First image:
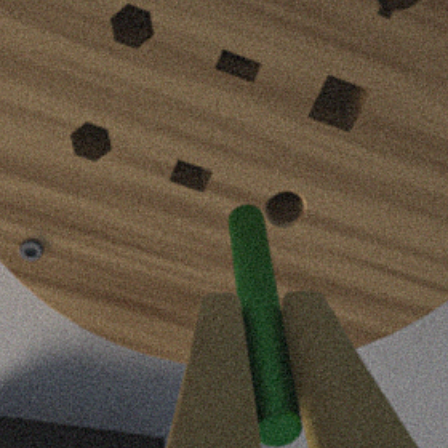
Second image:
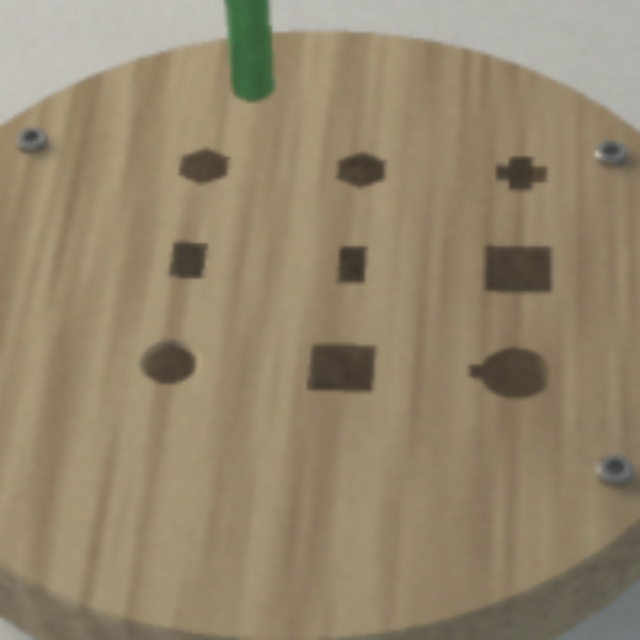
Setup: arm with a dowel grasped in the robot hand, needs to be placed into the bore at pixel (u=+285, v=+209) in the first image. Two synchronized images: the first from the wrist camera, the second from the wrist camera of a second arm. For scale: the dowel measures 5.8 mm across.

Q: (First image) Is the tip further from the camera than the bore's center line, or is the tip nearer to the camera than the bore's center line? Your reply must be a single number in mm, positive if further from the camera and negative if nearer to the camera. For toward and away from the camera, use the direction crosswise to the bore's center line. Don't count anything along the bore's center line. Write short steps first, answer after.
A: The first image: tip at (246, 219), bore at (285, 209)
The second image: tip at (253, 90), bore at (170, 361)
Let g be the gap along the axis, d the offset away from the first image's camera, and s the offset to the right in the first image
s ≈ -7.4 mm
In the first image it looks 0.1 mm out along the axis: 0.48 g + 0.87 d + 0.03 s = 0.1
In the second image it looks 34.8 mm out along the axis: 0.7 g - 0.27 d - 0.66 s = 34.8
Solving: g = 35.4 mm, d = -19.1 mm
Answer: -19.1
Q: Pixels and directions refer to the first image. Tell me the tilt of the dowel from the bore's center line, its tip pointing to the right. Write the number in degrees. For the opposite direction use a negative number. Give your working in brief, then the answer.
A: Tip at (246, 219)
50 mm back along its center line: (276, 423)
If it were straight, that would be at (276, 423)
The difference has a component of 0.0 px to the right
At about 8.47 px/mm, that's 0.0 / 8.47 = 0.0 mm
Its back end leans asin(0.0 / 50) = 0° that way
Answer: 0
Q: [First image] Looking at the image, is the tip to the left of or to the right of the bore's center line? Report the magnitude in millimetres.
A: 7.4 mm left
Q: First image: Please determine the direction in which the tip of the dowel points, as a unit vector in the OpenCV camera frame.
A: [-0.01, -0.58, 0.82]
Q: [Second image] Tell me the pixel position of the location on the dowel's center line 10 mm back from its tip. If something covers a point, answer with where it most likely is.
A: (249, 30)
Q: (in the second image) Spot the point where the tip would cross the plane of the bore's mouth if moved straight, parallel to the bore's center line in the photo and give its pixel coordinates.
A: (266, 281)
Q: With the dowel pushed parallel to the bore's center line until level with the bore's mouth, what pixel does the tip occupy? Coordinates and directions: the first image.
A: (232, 130)
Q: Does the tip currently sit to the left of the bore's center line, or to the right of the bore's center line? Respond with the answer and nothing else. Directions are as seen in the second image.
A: right
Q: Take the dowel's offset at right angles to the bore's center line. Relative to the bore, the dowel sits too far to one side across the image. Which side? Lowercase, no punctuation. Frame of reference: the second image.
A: right
